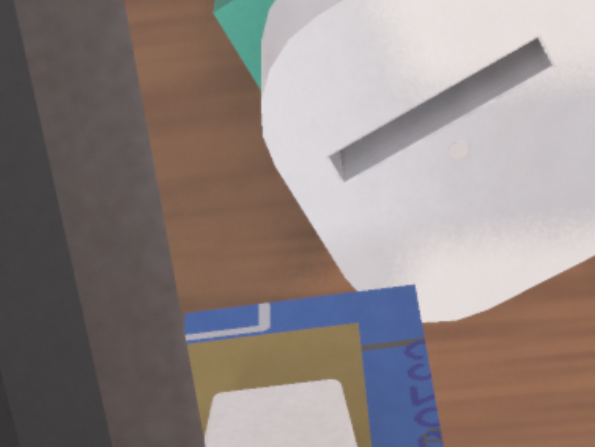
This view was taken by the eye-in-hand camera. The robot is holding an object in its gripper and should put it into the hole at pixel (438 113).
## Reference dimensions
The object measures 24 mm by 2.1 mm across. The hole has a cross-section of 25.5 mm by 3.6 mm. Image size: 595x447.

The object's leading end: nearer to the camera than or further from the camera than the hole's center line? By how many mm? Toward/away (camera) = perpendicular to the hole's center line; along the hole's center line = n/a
3.1 mm further
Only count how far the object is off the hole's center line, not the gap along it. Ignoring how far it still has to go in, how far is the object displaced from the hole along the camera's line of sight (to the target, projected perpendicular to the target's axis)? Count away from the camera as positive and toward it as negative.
+3.1 mm
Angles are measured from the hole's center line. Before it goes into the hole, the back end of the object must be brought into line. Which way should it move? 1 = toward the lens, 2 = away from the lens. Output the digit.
1
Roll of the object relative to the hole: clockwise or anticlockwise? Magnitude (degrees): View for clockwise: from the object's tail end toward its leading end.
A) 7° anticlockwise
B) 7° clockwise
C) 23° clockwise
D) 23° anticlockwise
C
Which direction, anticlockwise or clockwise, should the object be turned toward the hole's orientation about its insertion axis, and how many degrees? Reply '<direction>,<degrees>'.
anticlockwise,23
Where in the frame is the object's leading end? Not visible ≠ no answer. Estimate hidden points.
[285, 309]
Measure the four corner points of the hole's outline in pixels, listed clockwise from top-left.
[328, 157], [538, 37], [553, 66], [344, 183]
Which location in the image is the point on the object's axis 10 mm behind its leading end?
[287, 367]
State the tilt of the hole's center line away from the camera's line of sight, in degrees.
20
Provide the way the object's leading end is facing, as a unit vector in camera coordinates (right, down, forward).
[0.08, -0.59, 0.80]
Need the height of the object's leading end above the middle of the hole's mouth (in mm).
35.8
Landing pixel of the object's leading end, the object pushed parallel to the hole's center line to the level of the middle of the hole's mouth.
[282, 169]
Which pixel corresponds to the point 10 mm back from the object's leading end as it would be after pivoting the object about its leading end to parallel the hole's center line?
[286, 360]
